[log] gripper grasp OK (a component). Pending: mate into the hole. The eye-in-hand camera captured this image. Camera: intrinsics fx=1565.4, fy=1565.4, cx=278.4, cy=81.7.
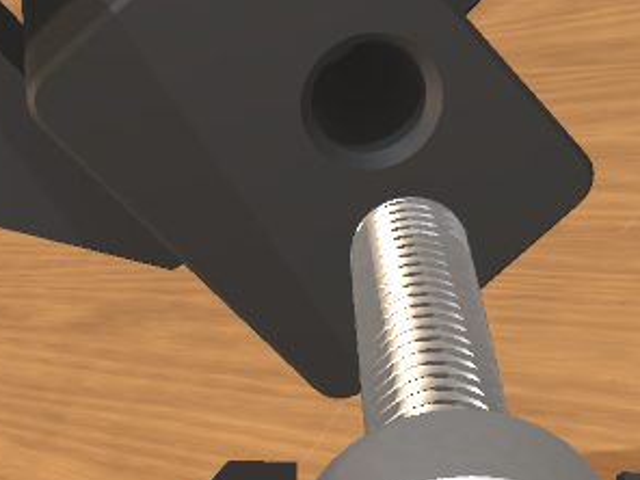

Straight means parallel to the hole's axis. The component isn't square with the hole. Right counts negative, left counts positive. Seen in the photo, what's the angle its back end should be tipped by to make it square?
-10.3°

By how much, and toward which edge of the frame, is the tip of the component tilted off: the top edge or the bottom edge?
1.8° toward the top edge

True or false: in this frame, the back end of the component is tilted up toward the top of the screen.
False

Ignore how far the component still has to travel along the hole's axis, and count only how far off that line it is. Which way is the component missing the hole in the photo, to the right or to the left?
It's missing it to the left.

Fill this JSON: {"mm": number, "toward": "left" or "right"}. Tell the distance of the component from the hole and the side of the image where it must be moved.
{"mm": 0.7, "toward": "right"}

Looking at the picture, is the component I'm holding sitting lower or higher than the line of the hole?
lower
